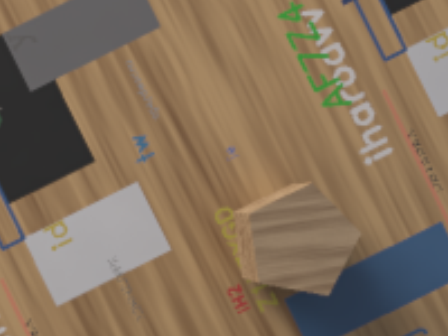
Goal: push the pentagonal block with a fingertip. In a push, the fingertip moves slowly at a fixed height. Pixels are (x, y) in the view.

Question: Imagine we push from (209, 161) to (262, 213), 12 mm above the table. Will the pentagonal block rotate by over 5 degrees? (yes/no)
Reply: no
